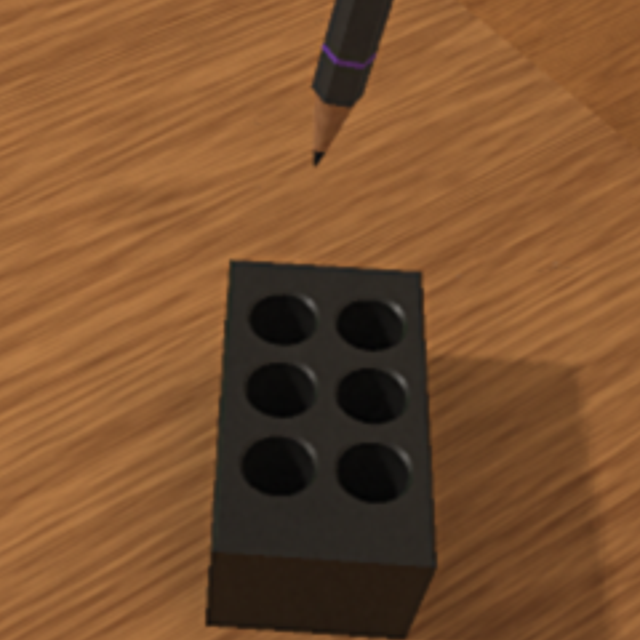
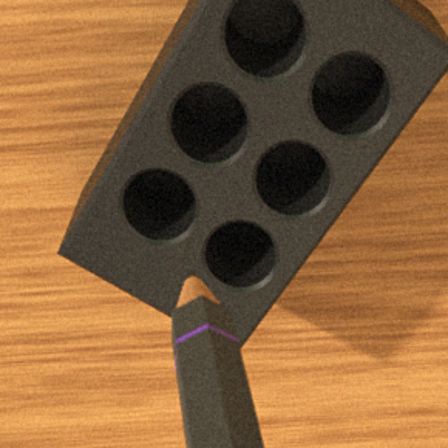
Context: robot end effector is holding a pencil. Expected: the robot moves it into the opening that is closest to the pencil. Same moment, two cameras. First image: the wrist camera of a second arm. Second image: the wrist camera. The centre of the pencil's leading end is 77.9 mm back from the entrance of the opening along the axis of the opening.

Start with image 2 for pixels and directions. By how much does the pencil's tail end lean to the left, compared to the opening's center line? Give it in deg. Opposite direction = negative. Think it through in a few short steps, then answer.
Leading end at (191, 273)
30 mm back along its center line: (208, 365)
If it were straight, that would be at (179, 365)
The difference has a component of 29.0 px to the right
At about 6.95 px/mm, that's 29.0 / 6.95 = 4.2 mm
Its tail end leans asin(4.2 / 30) = 8° that way, so its leading end points to the left
Answer: -8
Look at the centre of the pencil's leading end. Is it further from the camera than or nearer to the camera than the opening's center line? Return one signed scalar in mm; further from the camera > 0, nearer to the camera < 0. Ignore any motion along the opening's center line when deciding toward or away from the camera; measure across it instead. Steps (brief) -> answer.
Image 2: leading end at (191, 273), opening at (209, 126)
Image 1: leading end at (315, 164), opening at (280, 387)
Let g be the gap along the axis, d the offset away from image 2's camera, and s the offset to the right in image 2
s ≈ 0.0 mm
In image 2 it looks 23.7 mm out along the axis: 0.31 g + 0.95 d = 23.7
In image 1 it looks 46.6 mm out along the axis: 0.6 g - 0.69 d + 0.4 s = 46.6
Solving: g = 77.3 mm, d = -0.3 mm
Answer: -0.3
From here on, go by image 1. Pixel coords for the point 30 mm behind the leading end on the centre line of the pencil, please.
(353, 38)
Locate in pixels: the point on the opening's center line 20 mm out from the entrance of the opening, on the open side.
(288, 339)
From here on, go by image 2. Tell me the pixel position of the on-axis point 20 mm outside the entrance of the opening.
(205, 155)
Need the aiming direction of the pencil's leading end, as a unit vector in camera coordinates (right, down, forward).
[-0.16, -0.61, 0.78]
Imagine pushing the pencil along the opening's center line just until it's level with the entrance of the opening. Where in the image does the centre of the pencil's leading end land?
(209, 126)
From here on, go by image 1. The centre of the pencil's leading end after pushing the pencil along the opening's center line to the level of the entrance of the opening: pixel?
(280, 387)
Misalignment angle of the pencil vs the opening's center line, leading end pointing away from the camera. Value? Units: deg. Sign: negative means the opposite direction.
-5
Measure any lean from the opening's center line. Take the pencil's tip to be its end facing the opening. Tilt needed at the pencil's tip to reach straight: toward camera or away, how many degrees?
Away, 5°
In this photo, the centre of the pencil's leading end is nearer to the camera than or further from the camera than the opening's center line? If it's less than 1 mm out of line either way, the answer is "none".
none
